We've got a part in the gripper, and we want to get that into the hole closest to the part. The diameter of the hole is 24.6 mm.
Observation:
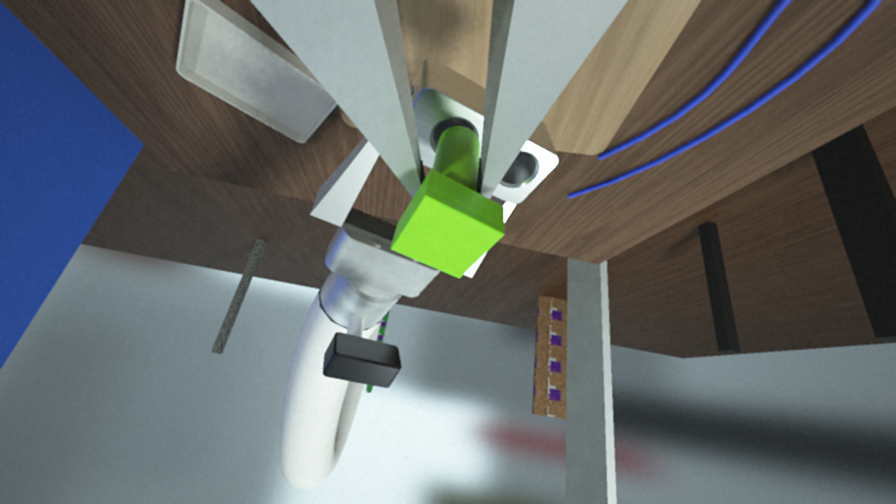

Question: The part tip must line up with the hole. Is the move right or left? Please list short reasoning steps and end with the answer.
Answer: Leading end at [459, 144], hole at [454, 139]
Gap along the axis ≈ 1.4 mm
Pushed straight in, it lands at [459, 142]
Its miss has a component of 4.8 px right
Scale that way ≈ 1.73 px/mm
Offset = 4.8 / 1.73 = 2.8 mm
Answer: left
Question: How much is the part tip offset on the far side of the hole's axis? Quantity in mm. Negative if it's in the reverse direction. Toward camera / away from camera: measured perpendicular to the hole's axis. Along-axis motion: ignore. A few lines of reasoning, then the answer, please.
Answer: Leading end at [459, 144], hole at [454, 139]
Gap along the axis ≈ 1.4 mm
Pushed straight in, it lands at [459, 142]
Its miss has a component of 3.2 px farther from the camera
Scale that way ≈ 1.54 px/mm
Offset = 3.2 / 1.54 = 2.1 mm
Answer: +2.1
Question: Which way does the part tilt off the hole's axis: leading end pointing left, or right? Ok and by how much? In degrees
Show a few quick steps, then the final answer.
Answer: Leading end at [459, 144]
50 mm back along its center line: [451, 198]
If it were straight, that would be at [463, 202]
The difference has a component of 12.1 px left
At about 2.08 px/mm, that's 12.1 / 2.08 = 5.8 mm
Its tail end leans asin(5.8 / 50) = 7° that way, so its leading end points right
Answer: 7 degrees right
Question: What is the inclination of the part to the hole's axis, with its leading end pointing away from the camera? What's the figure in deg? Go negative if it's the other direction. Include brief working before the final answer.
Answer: If it were straight, the part would be seen about 33° from end-on
It's seen about 30° from end-on
Its tail end leans 33 - 30 = 3° closer to the camera, so its leading end points farther from the camera
Answer: +3
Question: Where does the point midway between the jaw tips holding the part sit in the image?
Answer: [452, 197]
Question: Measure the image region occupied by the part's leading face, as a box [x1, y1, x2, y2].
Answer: [442, 127, 476, 159]
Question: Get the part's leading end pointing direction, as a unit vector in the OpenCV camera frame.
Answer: [0.10, -0.74, 0.67]
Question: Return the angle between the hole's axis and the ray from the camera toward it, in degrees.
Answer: 32
